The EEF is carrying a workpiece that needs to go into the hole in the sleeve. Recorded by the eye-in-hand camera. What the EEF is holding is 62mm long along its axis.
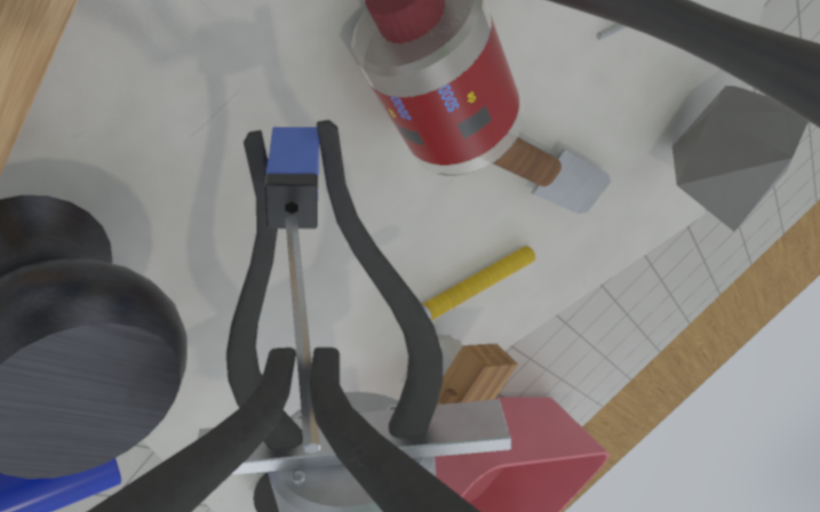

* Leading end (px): (291, 220)
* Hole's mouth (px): (291, 207)
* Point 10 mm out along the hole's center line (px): (289, 233)
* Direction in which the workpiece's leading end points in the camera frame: [-0.07, -0.74, 0.67]
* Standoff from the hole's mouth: 3.2 mm
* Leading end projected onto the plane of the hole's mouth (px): (291, 212)
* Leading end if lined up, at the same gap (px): (291, 215)

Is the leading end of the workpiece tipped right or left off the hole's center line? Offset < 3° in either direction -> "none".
Left

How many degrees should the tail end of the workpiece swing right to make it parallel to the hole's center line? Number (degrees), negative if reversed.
-6

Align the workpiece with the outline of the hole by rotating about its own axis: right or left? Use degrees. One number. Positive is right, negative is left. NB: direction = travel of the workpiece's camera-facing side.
2

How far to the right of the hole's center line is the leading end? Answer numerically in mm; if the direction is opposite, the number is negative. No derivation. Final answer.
0.1

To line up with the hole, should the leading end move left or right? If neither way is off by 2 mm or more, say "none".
none

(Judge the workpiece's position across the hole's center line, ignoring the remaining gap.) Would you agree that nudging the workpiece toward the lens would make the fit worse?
No

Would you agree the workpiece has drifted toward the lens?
No

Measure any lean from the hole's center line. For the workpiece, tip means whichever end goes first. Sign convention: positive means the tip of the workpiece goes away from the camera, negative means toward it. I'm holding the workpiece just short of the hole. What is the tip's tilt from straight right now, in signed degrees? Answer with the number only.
-5

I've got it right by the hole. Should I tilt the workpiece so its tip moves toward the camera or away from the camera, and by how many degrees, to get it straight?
Tip away from the camera, 5°
